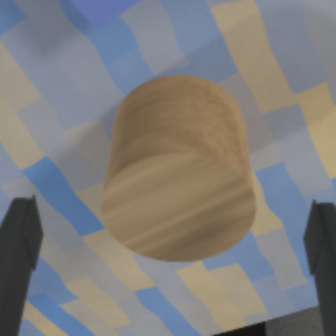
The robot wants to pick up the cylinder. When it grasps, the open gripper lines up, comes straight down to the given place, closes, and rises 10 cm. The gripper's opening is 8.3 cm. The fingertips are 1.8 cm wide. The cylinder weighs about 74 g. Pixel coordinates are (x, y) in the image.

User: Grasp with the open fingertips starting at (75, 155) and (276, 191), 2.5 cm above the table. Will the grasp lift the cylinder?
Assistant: Yes
